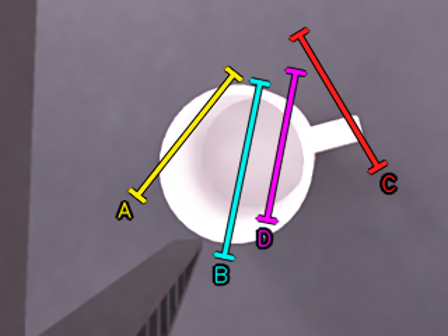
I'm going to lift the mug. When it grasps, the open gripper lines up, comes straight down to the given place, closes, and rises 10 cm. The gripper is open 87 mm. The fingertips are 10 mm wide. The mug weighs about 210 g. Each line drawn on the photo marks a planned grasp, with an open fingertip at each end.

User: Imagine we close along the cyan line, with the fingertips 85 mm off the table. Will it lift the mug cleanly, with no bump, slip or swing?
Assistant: Yes
